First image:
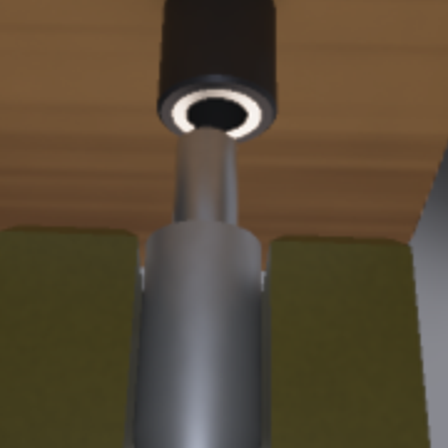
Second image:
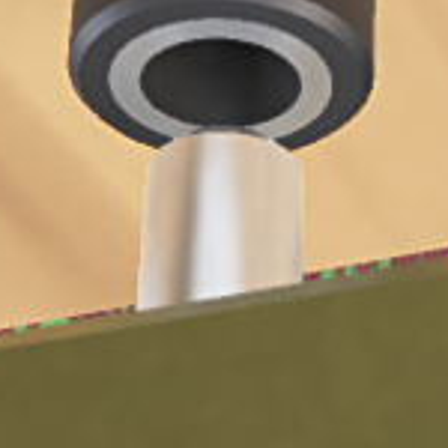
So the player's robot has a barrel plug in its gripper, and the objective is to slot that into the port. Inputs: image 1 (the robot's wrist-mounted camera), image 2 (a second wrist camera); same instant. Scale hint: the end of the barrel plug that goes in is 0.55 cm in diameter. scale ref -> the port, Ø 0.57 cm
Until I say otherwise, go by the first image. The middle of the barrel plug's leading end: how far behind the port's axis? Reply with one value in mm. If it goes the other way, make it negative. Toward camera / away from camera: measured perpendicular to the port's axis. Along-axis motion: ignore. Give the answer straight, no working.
0.0
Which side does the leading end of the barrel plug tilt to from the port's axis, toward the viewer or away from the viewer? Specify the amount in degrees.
Away, 1 deg
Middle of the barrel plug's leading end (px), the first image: [207, 138]
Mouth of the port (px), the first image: [216, 115]
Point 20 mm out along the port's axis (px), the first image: [211, 322]
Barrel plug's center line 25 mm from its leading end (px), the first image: [197, 414]
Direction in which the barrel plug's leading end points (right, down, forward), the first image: [0.04, -0.83, 0.55]
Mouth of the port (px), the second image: [220, 83]
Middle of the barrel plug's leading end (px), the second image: [226, 155]
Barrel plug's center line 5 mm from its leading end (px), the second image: [219, 279]
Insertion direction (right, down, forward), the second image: [0.04, -0.84, 0.54]
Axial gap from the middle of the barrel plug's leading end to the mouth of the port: 2.5 mm
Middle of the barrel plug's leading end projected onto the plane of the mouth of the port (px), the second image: [229, 94]
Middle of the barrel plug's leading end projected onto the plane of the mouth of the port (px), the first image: [208, 114]
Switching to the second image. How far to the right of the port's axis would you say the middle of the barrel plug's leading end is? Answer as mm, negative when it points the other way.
0.3
